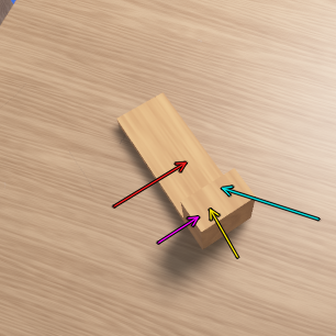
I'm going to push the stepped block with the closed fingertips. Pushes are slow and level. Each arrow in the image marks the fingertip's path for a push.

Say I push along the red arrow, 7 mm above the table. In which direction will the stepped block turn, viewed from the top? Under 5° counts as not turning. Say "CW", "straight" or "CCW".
CW
